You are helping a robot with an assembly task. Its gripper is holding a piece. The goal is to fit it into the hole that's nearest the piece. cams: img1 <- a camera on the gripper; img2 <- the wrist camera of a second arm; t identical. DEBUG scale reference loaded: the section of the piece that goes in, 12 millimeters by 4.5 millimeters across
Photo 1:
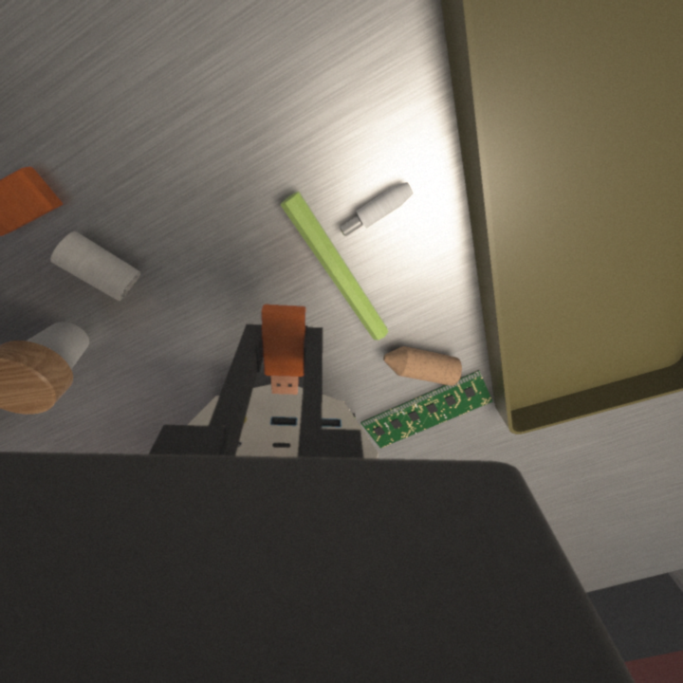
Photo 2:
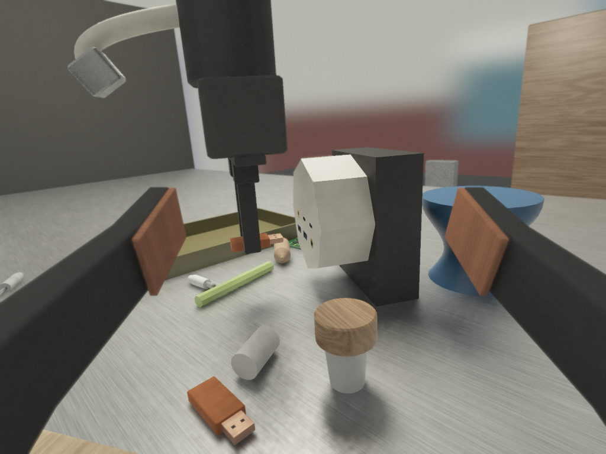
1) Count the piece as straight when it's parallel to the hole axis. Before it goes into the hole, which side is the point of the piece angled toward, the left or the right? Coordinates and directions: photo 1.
It's angled toward the right.
